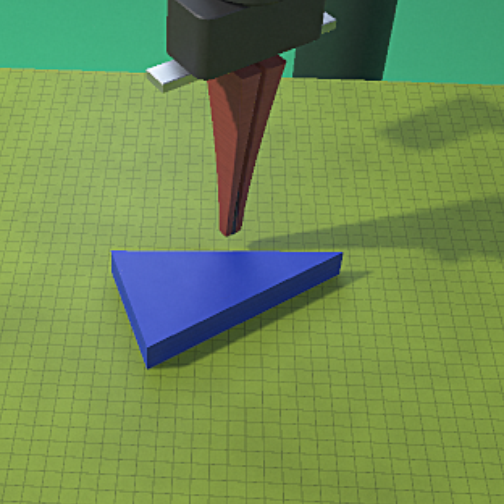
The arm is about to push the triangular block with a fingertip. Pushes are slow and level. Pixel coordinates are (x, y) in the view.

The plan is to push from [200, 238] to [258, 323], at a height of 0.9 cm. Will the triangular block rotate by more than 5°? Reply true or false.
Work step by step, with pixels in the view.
In the view, it goes mostly down.
The center of mass is at [201, 292].
The push's line passes right of the center of mass.
Pushing down, right of the center of mass, turns it clockwise.
Answer: true
